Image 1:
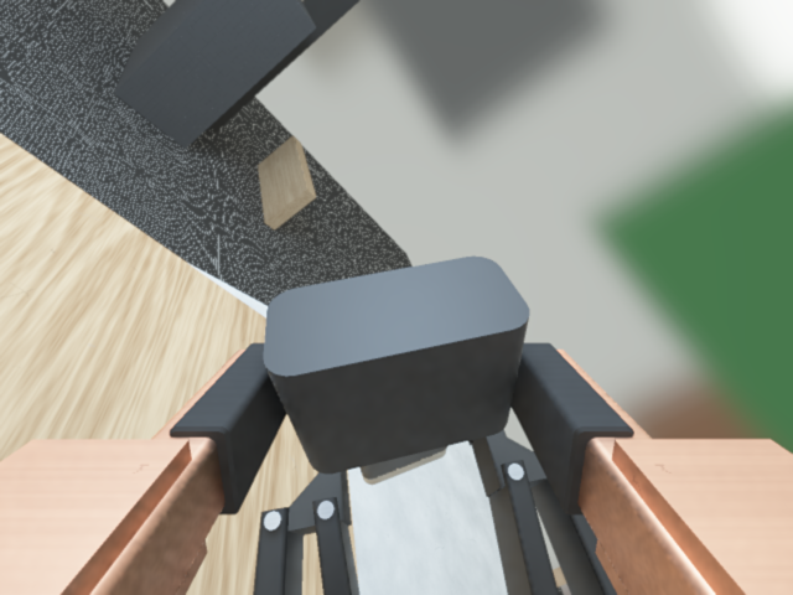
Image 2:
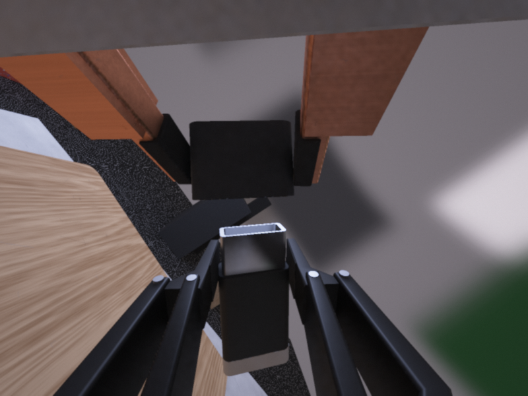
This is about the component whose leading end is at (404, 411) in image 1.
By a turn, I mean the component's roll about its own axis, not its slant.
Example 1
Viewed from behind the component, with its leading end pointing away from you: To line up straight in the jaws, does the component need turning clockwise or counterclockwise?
Clockwise
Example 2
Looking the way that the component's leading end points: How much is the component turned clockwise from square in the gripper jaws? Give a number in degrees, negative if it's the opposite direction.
-12
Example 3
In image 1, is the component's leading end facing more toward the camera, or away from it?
Away
